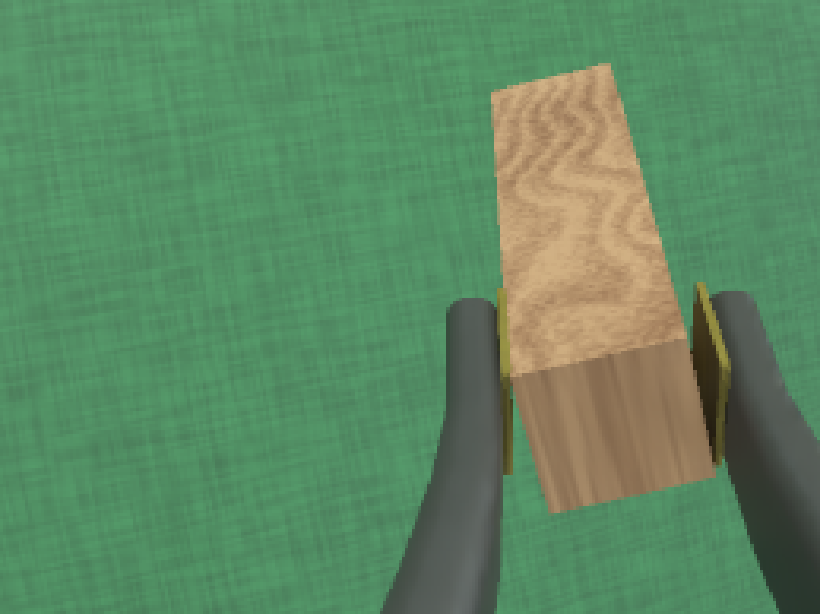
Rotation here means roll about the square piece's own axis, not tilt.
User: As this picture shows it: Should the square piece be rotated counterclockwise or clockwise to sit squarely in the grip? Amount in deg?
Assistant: 13° clockwise
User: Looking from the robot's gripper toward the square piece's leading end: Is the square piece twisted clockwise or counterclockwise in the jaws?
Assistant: Counterclockwise
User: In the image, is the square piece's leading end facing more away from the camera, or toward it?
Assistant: Away
